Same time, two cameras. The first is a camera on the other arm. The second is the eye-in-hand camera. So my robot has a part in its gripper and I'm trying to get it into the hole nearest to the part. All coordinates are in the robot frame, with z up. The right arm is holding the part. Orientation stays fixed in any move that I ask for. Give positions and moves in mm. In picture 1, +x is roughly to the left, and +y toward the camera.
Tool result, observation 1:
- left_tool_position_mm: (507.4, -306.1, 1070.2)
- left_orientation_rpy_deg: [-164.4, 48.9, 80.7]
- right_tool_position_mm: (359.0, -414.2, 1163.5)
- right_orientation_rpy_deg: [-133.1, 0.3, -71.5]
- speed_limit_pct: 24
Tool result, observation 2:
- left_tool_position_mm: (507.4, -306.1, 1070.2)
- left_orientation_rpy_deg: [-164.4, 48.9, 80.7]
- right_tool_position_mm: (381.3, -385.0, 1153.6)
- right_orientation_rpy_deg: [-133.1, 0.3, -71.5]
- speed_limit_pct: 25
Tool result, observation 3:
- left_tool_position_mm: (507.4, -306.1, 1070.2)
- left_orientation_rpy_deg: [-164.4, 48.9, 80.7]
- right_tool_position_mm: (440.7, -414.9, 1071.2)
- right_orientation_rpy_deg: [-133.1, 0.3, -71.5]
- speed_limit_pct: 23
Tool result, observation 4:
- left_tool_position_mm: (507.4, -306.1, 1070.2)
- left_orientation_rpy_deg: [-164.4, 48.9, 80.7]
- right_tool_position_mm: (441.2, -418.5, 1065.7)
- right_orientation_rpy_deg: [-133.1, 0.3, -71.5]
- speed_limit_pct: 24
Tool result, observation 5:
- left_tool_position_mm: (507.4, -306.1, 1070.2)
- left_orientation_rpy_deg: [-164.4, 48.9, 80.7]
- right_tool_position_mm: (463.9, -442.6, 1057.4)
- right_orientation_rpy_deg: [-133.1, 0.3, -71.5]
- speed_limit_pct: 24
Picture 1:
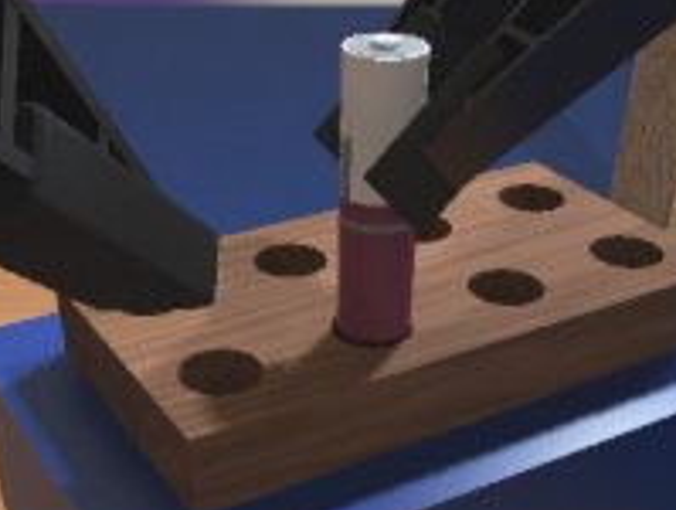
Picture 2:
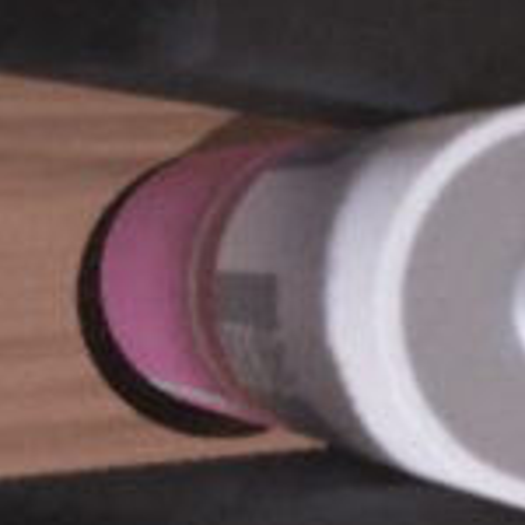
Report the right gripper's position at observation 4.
(441.2, -418.5, 1065.7)
